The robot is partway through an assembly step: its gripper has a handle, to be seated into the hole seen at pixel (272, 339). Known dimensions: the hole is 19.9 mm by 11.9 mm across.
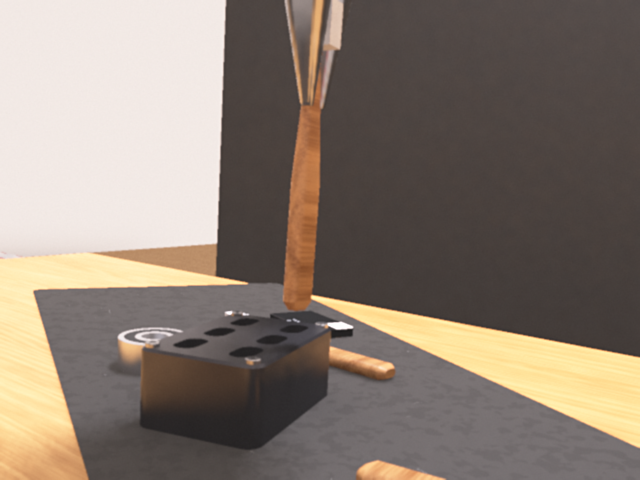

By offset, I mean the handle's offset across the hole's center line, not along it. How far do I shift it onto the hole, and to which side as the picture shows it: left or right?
11 mm to the left
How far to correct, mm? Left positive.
11 mm
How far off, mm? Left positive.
-11 mm
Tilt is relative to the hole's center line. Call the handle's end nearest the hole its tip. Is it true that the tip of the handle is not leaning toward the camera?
No
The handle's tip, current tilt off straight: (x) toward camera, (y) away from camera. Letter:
x
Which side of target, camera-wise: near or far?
Near.
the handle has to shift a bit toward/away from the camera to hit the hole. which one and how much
away, 11 mm
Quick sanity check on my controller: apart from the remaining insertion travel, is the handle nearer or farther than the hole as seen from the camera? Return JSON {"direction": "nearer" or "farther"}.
{"direction": "nearer"}
